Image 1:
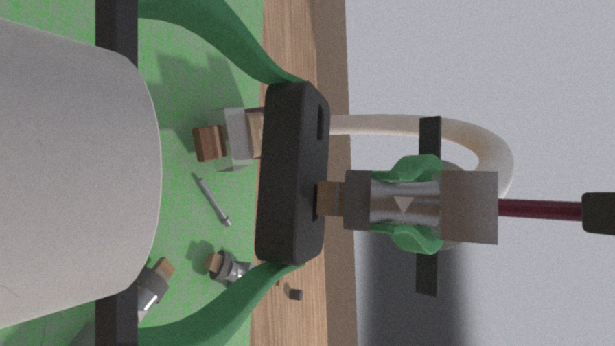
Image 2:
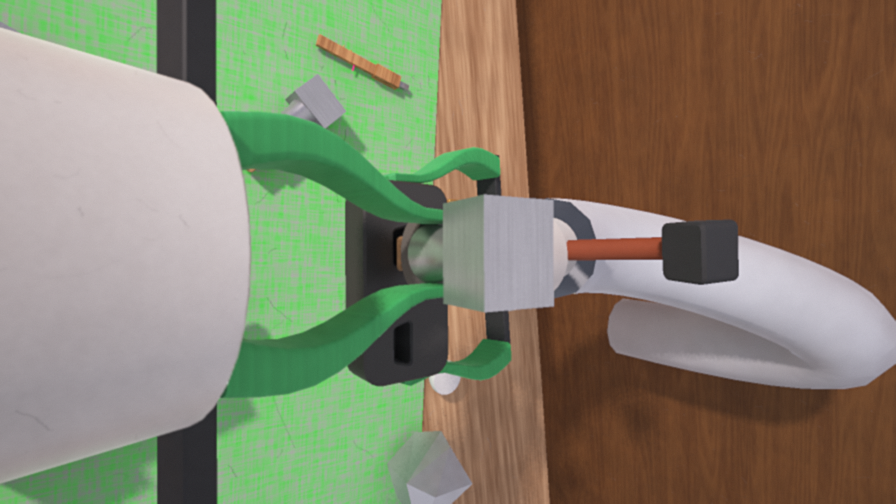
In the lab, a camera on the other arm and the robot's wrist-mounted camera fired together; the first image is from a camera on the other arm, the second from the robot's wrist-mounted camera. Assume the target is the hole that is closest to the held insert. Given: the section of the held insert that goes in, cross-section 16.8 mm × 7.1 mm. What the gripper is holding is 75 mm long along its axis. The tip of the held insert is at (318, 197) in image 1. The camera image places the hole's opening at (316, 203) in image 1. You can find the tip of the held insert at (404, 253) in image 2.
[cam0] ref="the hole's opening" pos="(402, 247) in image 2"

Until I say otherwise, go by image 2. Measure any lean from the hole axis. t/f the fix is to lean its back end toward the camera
false
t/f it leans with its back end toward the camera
true
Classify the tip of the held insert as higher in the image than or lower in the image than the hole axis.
Lower
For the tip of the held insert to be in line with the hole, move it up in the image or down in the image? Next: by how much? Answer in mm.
2.7 mm up
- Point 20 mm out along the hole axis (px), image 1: (355, 205)
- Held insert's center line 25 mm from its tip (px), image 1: (369, 200)
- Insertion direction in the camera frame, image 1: [-0.93, -0.03, 0.36]
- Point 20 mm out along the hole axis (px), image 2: (428, 246)
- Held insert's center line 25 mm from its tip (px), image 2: (431, 253)
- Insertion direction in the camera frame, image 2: [-0.58, 0.01, 0.81]
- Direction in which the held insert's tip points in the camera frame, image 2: [-0.49, 0.01, 0.87]
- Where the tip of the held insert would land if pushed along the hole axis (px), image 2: (402, 253)
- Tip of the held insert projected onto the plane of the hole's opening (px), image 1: (316, 197)
